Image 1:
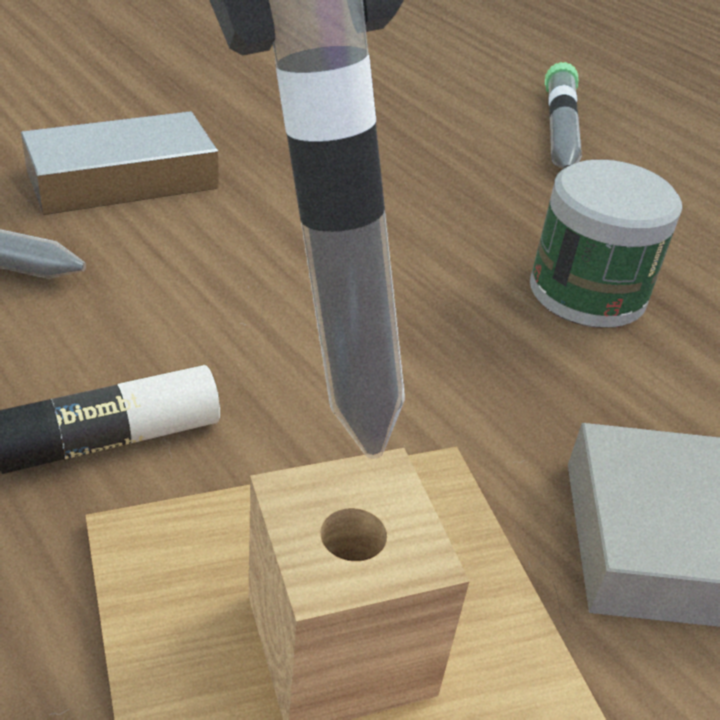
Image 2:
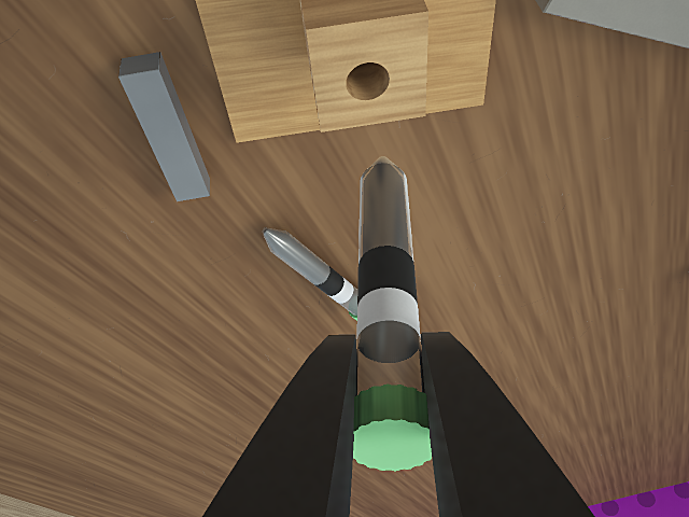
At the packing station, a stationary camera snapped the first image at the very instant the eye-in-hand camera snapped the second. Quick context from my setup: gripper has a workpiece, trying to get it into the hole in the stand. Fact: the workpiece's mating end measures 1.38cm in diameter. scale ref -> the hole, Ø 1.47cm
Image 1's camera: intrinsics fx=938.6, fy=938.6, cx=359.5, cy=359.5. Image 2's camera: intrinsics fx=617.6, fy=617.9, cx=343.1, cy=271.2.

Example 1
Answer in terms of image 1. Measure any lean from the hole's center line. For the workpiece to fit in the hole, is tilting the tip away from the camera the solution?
Yes

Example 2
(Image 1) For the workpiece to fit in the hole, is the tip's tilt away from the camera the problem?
No

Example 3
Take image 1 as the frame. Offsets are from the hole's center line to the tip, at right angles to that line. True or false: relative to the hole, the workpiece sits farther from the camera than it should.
False

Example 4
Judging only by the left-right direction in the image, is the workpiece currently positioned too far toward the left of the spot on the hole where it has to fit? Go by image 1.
No

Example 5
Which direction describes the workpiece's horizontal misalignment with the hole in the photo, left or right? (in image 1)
Right

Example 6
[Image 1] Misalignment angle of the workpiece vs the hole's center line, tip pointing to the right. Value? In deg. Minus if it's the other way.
12

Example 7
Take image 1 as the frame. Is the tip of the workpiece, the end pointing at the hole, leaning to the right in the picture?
Yes

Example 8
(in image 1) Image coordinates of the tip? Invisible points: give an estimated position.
[374, 453]

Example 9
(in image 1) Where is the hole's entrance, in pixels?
[353, 534]

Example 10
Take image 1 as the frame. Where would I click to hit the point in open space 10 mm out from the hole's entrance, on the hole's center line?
[357, 504]

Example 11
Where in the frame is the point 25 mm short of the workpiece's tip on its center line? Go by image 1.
[359, 342]

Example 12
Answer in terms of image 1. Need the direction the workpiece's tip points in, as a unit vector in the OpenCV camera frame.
[0.11, 0.84, 0.53]

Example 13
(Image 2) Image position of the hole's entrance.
[367, 81]

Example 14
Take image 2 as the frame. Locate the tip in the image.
[382, 161]

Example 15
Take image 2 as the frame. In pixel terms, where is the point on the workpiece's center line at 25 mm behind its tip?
[384, 208]

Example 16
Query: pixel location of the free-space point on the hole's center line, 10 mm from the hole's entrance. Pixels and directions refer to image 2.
[372, 100]

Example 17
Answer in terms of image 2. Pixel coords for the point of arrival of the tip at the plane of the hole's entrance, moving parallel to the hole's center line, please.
[366, 97]

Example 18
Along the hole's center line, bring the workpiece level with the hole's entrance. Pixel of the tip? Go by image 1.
[359, 556]
